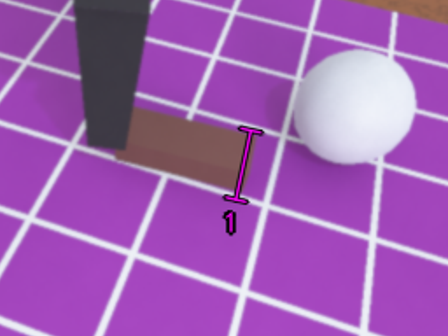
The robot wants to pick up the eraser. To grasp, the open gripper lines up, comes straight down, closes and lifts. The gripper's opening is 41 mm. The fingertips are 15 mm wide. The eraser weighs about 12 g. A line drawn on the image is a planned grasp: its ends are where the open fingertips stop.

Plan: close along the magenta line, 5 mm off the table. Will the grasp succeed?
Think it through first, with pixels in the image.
Open fingertips: (235, 199) and (250, 130)
Way in: clear.
The fingers overlap it by 7 mm from their tips.
Width at the pads: 21 mm
Once gripped, the pads press on it head-on.
Weight: about 12 g
Center of mass: (185, 147), 24 mm horizontally from the middle of where it's gripped
The pads can hold that.
Answer: Yes
